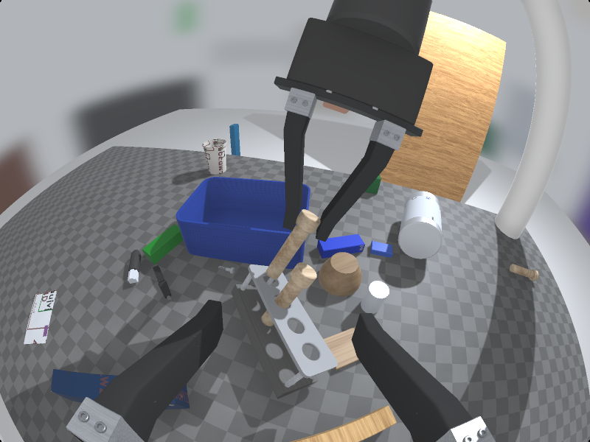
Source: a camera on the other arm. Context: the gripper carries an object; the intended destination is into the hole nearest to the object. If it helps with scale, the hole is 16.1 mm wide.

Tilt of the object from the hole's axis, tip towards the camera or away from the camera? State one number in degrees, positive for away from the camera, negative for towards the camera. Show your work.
If it were straight, the object would be seen about 57° from end-on
It's seen about 57° from end-on
Its rear end leans 57 - 57 = 0°
So: 0

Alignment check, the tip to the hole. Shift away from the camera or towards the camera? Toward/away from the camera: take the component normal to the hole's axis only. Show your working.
Tip at (272, 274), hole at (271, 280)
Gap along the axis ≈ 3.2 mm
Pushed straight in, it lands at (270, 276)
Its miss has a component of 2.5 px away from the camera
Scale that way ≈ 0.6 px/mm
Offset = 2.5 / 0.6 = 4.2 mm
So: towards

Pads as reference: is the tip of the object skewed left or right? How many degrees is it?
13° left
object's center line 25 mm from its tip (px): (285, 254)
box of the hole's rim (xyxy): [263, 273, 279, 286]
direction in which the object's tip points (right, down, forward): [-0.51, 0.79, 0.33]
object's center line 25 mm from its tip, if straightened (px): (285, 254)
